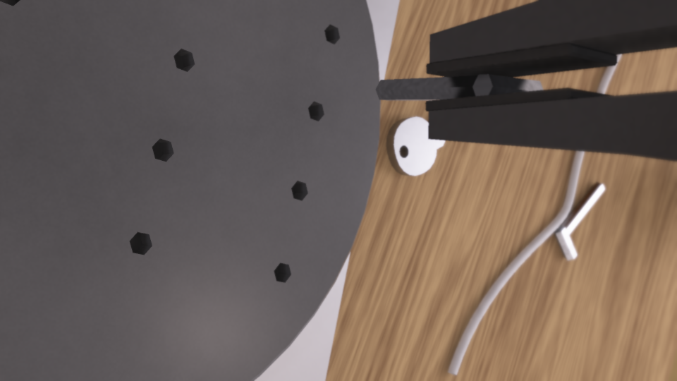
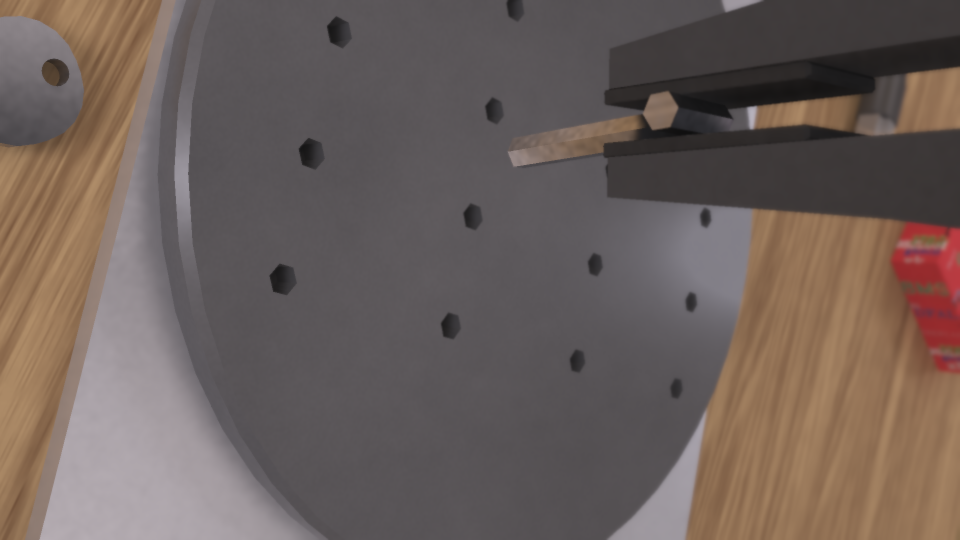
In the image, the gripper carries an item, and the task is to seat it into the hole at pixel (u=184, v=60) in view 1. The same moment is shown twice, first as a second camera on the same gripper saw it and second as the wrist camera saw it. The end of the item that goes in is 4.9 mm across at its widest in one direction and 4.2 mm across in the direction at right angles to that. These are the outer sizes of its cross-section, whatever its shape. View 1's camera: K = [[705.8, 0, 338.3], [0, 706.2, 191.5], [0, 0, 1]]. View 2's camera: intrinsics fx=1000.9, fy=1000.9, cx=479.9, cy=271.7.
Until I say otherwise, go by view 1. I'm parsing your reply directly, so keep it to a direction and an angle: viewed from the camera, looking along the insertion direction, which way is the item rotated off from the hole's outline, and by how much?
counterclockwise 14°
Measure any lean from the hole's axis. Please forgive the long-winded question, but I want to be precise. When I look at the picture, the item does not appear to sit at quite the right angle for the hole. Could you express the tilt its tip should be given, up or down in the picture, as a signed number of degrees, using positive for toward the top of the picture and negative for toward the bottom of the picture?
-4°
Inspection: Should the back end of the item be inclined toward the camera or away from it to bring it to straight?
The back end should be inclined 5° away from the camera.
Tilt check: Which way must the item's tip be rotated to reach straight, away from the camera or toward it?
The tip must be rotated 5° toward the camera.
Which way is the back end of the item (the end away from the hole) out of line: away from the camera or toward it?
Toward it
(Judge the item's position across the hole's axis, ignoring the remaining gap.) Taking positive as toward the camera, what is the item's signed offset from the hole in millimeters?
-24.8 mm
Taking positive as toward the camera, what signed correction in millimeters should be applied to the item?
+24.8 mm
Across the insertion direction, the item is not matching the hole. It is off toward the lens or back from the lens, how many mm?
Back from the lens, 24.8 mm.
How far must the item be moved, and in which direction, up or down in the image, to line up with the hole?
15.9 mm up
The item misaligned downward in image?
Yes
